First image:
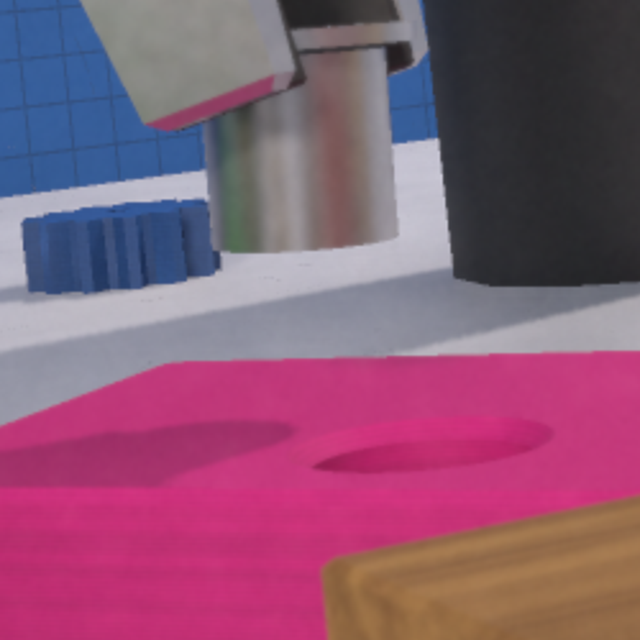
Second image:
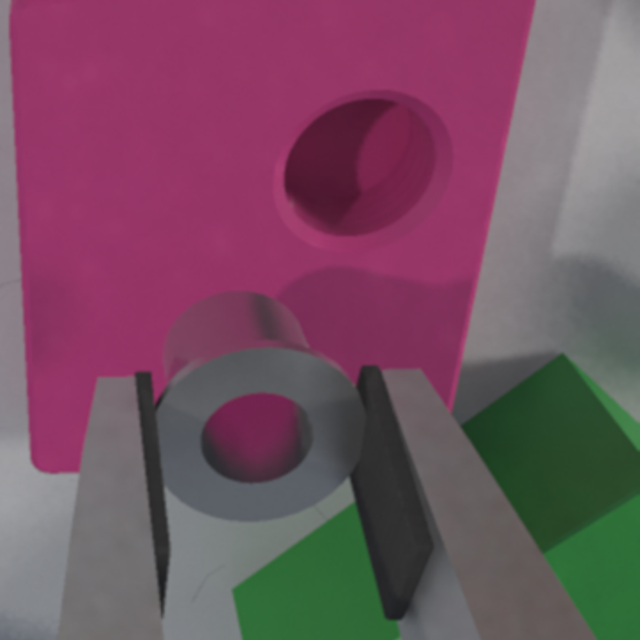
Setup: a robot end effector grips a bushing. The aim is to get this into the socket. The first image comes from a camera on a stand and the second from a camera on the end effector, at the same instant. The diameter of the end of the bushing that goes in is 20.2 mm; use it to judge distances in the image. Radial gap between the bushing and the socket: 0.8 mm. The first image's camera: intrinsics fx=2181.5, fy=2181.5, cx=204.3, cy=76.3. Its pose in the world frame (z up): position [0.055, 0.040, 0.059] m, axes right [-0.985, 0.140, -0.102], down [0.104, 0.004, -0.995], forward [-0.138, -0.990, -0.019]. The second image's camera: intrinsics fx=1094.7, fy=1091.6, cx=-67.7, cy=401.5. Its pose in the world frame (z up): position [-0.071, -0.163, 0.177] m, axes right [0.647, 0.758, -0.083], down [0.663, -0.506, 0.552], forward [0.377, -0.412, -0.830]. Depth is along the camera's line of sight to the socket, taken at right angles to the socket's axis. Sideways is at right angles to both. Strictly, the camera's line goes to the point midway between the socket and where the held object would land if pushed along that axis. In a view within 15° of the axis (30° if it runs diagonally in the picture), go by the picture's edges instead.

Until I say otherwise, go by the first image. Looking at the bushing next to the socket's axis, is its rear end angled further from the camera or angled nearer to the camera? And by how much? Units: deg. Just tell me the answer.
0 degrees
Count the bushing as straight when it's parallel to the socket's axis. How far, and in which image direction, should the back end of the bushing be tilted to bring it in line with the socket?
2° to the left
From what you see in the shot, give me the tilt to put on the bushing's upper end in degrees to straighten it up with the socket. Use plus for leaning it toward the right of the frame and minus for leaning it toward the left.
-2°
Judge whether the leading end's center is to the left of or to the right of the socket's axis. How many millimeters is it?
left, 10 mm
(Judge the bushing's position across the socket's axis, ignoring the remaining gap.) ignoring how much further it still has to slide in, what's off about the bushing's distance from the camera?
it's too far
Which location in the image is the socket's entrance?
[420, 443]
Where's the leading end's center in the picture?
[305, 241]
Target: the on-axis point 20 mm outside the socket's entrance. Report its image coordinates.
[399, 236]
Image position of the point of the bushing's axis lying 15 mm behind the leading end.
[295, 103]
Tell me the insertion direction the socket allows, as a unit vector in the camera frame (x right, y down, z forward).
[0.10, 0.99, 0.02]
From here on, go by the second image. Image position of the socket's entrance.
[361, 174]
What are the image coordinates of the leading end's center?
[232, 352]
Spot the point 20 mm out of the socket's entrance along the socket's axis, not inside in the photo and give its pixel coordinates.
[398, 231]
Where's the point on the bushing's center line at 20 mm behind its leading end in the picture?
[253, 426]
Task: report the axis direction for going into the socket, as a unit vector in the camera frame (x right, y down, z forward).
[0.08, -0.55, 0.83]
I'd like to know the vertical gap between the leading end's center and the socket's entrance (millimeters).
18 mm
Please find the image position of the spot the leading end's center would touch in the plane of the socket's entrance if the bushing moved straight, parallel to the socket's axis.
[216, 295]
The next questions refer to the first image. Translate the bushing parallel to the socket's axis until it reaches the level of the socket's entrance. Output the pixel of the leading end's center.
[322, 404]
